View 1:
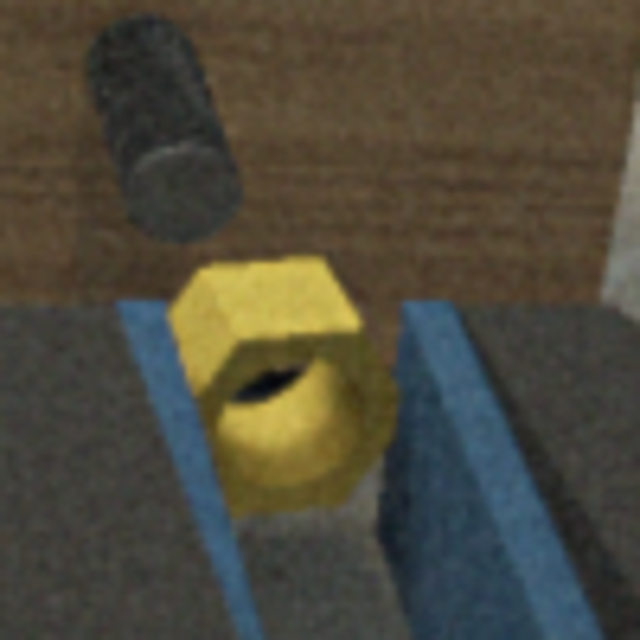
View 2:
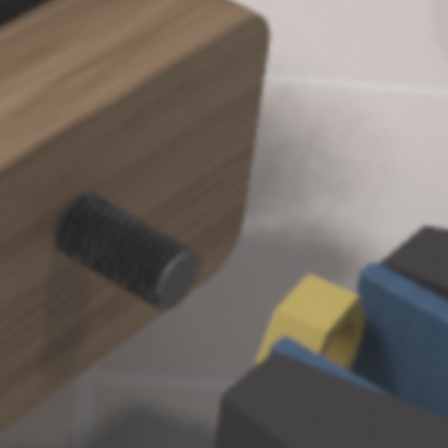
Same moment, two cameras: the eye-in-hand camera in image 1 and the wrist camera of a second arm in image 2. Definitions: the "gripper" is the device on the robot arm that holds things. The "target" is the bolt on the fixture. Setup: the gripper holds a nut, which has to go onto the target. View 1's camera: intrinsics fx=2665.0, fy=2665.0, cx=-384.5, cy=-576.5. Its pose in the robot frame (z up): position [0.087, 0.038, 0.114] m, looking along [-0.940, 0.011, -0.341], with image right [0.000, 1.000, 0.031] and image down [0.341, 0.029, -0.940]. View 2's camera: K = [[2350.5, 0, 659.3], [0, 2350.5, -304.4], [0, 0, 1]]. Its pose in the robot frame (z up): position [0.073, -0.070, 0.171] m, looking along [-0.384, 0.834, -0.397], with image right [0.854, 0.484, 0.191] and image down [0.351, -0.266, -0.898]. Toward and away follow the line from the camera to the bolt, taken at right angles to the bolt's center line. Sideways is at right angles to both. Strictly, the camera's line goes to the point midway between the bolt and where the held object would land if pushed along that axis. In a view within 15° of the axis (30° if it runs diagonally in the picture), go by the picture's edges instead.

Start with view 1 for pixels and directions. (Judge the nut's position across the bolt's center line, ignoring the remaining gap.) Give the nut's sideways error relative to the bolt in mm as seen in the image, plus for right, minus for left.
+0.7 mm

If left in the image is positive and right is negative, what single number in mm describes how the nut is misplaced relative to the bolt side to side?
-0.7 mm

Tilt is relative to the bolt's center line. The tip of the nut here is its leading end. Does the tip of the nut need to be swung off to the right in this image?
Yes.

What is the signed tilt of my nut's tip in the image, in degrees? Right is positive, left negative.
-7°
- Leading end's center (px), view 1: (250, 347)
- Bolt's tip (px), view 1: (185, 198)
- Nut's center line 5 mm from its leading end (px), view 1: (290, 422)
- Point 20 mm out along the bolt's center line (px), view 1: (280, 489)
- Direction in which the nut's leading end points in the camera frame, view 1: [-0.13, -0.34, 0.93]
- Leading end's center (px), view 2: (284, 334)
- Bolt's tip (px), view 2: (180, 281)
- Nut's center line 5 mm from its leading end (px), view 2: (335, 356)
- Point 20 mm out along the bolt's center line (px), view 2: (363, 387)
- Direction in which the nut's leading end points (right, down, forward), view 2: [-0.91, -0.31, 0.27]
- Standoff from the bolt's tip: 11.0 mm
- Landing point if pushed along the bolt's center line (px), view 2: (185, 277)
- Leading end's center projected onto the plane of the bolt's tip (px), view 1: (200, 197)

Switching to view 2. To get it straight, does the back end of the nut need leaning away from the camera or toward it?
Toward the camera

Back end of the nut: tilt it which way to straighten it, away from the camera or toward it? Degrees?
Toward the camera, 5°
